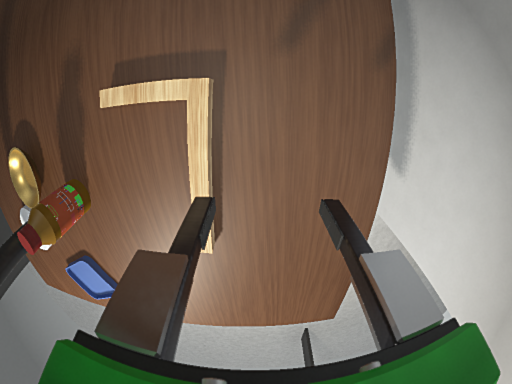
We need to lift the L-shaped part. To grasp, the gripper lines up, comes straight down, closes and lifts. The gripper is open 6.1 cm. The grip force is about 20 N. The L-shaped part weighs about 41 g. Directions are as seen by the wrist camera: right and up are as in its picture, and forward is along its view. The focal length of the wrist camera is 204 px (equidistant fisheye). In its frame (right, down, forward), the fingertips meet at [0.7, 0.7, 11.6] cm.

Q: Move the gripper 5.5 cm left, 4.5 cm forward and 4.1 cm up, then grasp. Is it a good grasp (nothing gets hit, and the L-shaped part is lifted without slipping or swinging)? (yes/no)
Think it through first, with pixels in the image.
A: Open fingertips: [164, 152] and [234, 151]
Their height above the table: 0.9 cm
Way in: clear.
The fingers overlap it by 0.7 cm from their tips.
Width at the pads: 1.5 cm
Once gripped, the pads press on it head-on.
Weight: about 41 g
Center of mass: [180, 148], 1.8 cm horizontally from the middle of where it's gripped
The pads can hold that.
Answer: yes
